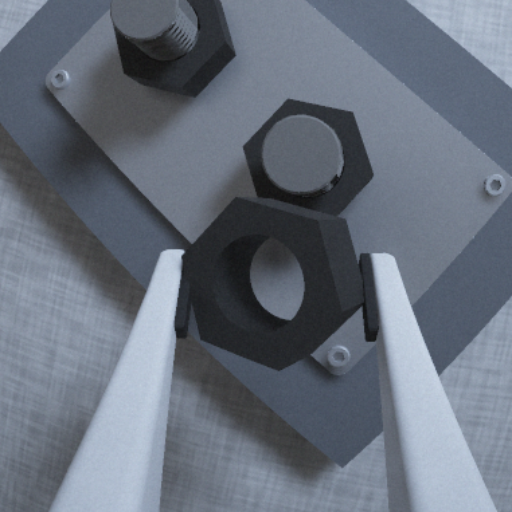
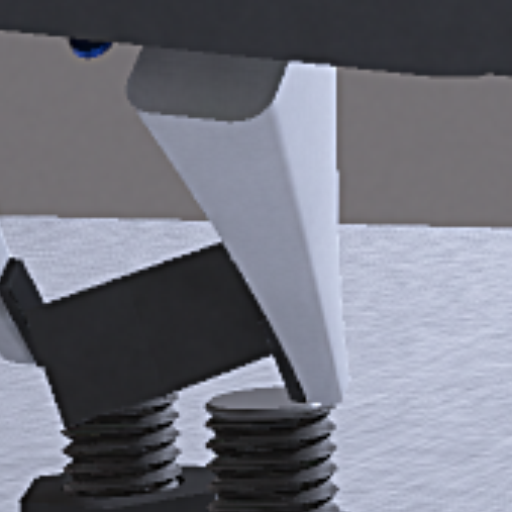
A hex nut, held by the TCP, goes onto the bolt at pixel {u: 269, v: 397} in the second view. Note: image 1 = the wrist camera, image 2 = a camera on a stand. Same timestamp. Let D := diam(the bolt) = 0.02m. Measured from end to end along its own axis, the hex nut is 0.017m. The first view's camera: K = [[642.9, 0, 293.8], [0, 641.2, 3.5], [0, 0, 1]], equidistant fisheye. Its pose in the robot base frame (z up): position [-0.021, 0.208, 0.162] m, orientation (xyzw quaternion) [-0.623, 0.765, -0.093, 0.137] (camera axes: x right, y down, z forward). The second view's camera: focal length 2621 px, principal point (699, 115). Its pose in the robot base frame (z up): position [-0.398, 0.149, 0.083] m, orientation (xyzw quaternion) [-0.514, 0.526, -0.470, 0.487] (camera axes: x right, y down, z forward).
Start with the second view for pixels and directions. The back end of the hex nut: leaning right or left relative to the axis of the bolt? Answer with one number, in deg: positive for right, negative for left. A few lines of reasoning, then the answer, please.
Leading end at (185, 382)
10 mm back along its center line: (161, 315)
If it were straight, that would be at (181, 312)
The difference has a component of 20.6 px left
At about 7.25 px/mm, that's 20.6 / 7.25 = 2.8 mm
Its back end leans asin(2.8 / 10) = 16° that way, so its leading end points right
Answer: -16
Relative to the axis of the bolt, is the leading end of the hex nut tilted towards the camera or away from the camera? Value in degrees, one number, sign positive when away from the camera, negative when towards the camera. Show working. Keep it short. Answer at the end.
If it were straight, the hex nut would be seen about 80° from end-on
It's seen about 87° from end-on
Its back end leans 87 - 80 = 7° away from the camera, so its leading end points towards the camera
Answer: -7
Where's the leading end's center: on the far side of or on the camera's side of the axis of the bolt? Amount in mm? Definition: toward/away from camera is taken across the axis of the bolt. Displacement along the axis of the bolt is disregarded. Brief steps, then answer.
Leading end at (185, 382), bolt at (269, 397)
Gap along the axis ≈ 7.8 mm
Pushed straight on, it lands at (187, 436)
Its miss has a component of 33.4 px towards the camera
Scale that way ≈ 1.29 px/mm
Offset = 33.4 / 1.29 = 25.9 mm
Answer: 25.9 mm to the camera's side
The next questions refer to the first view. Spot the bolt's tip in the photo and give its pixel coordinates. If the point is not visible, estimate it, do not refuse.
(300, 154)
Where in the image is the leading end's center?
(290, 276)
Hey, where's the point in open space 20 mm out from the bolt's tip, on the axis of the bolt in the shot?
(292, 146)
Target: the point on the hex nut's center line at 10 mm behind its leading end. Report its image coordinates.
(271, 280)
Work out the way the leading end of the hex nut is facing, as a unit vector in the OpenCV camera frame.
[0.39, 0.29, 0.87]
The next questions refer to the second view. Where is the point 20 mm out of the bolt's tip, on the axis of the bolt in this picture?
(263, 267)
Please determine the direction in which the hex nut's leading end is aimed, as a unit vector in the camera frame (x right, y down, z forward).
[0.33, 0.94, 0.02]
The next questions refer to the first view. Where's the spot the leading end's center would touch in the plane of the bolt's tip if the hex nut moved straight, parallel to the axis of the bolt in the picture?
(294, 273)
